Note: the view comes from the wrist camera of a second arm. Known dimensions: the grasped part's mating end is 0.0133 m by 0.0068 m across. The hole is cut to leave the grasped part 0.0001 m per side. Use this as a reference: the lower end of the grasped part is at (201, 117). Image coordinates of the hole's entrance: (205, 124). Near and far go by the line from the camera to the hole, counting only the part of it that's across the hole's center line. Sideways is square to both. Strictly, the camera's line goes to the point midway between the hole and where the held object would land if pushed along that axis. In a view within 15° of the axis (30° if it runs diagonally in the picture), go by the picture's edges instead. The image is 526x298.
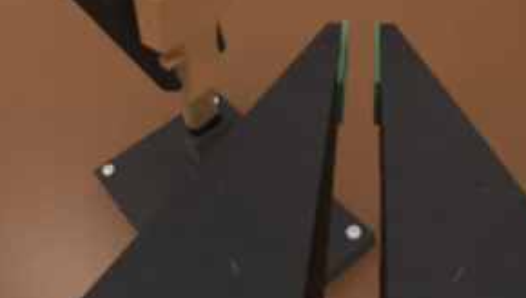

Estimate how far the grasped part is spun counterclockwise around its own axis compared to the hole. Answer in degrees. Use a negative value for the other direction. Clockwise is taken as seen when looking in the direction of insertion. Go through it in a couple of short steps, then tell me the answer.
Across its bottom, its midline runs from (189, 127) to (212, 107)
Matched to the hole, that would run from (186, 124) to (215, 109)
So it's rolled about 15° counterclockwise
Final answer: 15
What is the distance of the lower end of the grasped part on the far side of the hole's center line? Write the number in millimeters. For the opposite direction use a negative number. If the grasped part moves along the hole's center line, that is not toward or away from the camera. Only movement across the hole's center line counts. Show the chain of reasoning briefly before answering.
Bottom at (201, 117), hole at (205, 124)
Gap along the axis ≈ 2.0 mm
Pushed straight in, it lands at (202, 121)
Its miss has a component of 4.0 px away from the camera
Scale that way ≈ 2.04 px/mm
Offset = 4.0 / 2.04 = 2.0 mm
Final answer: 2.0
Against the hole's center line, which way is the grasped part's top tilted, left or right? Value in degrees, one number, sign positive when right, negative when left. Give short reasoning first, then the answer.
Bottom at (201, 117)
30 mm back along its center line: (192, 51)
If it were straight, that would be at (180, 56)
The difference has a component of 13.1 px right
At about 3.05 px/mm, that's 13.1 / 3.05 = 4.3 mm
Its top leans asin(4.3 / 30) = 8° that way, so its bottom points left
Final answer: 8
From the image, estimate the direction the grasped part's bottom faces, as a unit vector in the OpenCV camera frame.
[-0.03, 0.79, 0.62]
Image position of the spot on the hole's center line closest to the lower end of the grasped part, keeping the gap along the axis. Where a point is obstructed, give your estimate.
(204, 120)
